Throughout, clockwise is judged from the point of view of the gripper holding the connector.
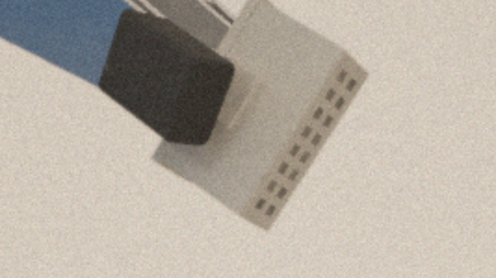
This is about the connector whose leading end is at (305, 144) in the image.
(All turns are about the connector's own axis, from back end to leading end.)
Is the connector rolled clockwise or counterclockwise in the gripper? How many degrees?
18.3° counterclockwise
